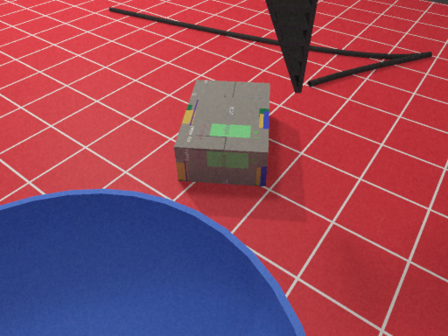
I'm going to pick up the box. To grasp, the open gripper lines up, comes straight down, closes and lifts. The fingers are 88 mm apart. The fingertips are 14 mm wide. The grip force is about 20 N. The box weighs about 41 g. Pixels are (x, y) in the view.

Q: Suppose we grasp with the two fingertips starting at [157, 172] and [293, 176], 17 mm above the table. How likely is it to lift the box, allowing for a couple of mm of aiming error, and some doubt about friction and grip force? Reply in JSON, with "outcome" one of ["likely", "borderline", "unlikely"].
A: {"outcome": "borderline"}
